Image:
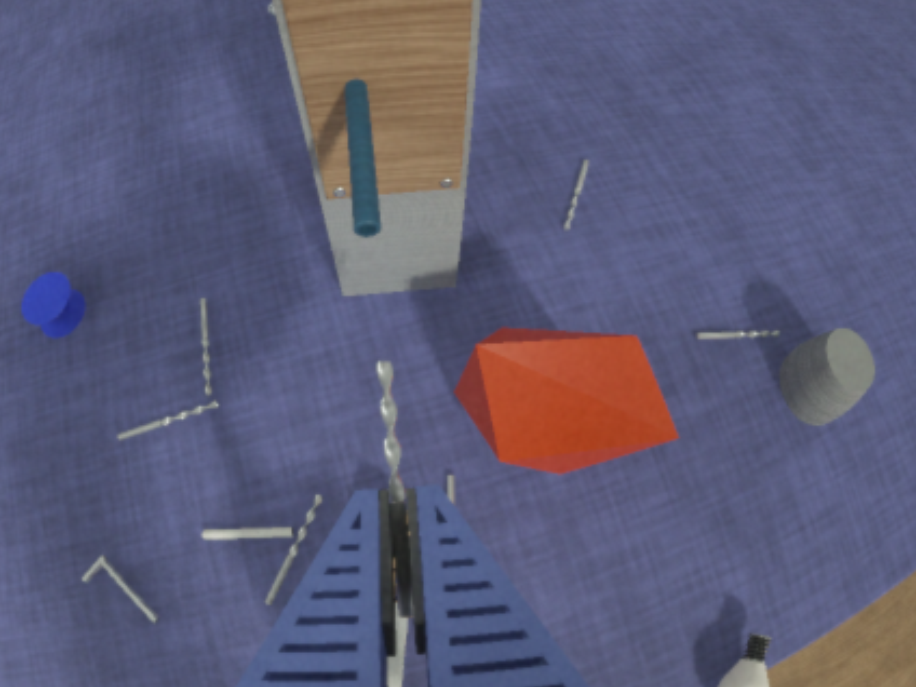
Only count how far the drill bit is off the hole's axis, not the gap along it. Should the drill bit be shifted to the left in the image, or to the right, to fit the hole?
It should be shifted to the left.

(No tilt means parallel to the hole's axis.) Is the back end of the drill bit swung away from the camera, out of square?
Yes

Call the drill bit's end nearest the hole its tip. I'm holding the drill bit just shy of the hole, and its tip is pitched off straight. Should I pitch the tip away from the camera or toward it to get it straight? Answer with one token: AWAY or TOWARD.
AWAY

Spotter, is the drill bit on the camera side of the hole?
Yes
